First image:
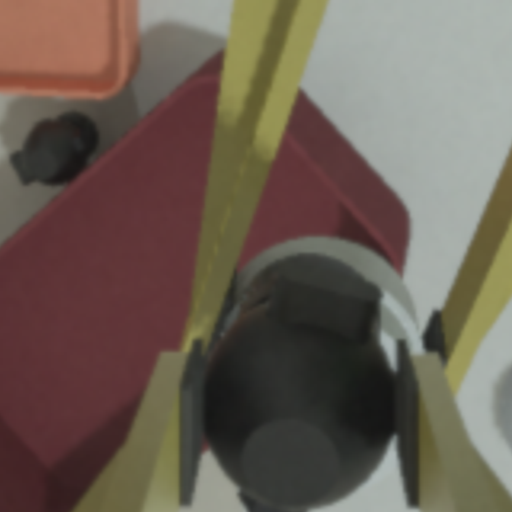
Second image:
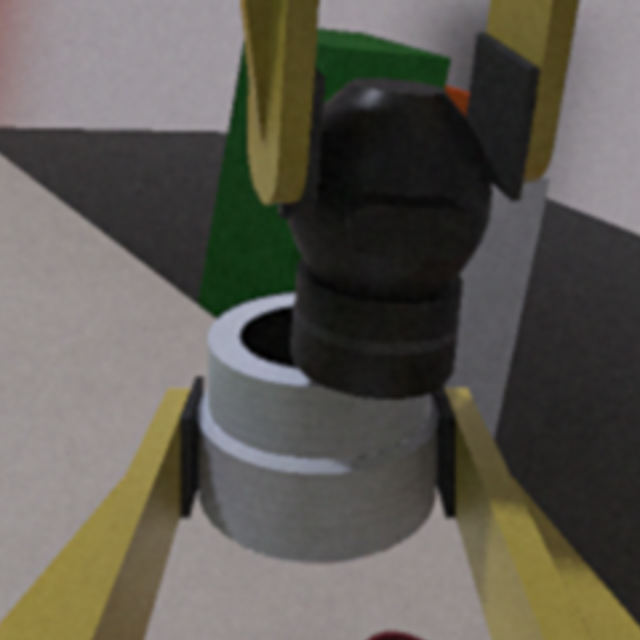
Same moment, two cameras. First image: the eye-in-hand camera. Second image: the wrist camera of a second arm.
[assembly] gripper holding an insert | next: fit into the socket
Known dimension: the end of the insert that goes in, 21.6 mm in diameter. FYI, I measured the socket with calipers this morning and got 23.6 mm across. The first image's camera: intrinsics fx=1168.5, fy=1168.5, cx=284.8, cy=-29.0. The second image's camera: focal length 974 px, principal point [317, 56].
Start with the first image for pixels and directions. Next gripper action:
Swing the insert's rear end 4 degrees right, pivoting on its tip. Shift the insert 0.11 cm right and 1.76 cm to the far side. Then slide it straight in.
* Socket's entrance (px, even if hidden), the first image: [319, 406]
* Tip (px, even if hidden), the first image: [310, 315]
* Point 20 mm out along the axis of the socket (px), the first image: [322, 487]
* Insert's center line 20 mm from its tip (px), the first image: [300, 387]
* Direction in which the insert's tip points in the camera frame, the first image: [0.09, -0.21, 0.97]
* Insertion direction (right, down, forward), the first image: [0.01, -0.21, 0.98]
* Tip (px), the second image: [371, 363]
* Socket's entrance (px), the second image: [319, 334]
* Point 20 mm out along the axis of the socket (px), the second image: [320, 203]
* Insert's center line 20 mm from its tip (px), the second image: [385, 215]
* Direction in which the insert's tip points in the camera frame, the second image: [-0.08, 0.99, 0.11]
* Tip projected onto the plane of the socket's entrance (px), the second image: [370, 386]
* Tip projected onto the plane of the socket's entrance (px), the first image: [310, 304]
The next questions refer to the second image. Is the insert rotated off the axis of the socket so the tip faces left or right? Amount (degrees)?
4 degrees left
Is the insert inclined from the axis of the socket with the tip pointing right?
No
